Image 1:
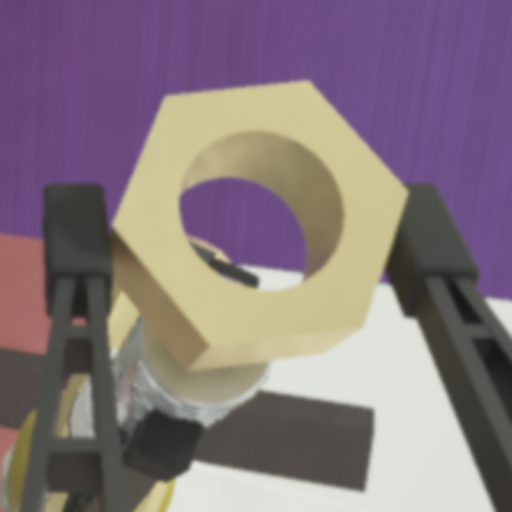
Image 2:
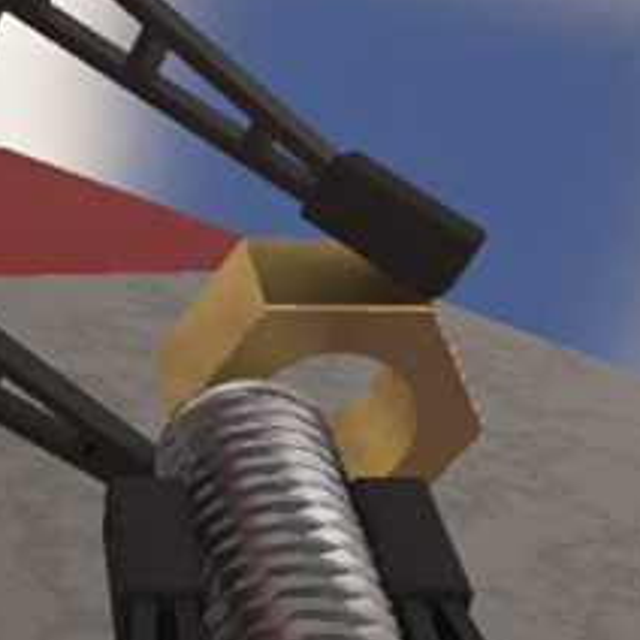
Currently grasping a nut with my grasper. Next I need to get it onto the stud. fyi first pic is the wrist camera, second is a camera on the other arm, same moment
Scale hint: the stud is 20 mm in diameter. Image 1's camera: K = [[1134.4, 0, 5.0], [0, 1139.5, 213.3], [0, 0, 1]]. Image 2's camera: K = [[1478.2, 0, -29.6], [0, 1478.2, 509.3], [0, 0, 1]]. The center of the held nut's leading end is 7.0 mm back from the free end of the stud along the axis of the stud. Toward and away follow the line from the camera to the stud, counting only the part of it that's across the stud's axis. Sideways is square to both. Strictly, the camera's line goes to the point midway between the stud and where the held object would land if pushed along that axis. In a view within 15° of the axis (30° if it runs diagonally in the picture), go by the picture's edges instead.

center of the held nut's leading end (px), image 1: (232,247)
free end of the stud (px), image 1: (207,338)
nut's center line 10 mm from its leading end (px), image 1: (248,225)
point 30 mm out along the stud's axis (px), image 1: (258,284)
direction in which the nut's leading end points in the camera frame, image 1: [-0.02, 0.31, 0.95]
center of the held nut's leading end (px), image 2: (327,429)
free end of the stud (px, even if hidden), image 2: (241,448)
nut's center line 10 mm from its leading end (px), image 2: (311,383)
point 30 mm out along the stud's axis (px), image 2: (207,316)
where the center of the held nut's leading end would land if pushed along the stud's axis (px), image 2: (339,463)
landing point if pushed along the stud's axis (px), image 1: (221,261)
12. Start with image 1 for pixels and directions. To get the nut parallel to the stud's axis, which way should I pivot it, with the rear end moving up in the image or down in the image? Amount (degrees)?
0 degrees
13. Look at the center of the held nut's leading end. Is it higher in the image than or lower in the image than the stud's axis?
higher
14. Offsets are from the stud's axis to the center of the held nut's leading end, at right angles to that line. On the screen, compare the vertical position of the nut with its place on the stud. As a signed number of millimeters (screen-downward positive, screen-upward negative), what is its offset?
-11 mm
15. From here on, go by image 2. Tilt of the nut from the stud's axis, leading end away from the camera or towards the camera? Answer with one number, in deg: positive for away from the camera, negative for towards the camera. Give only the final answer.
0
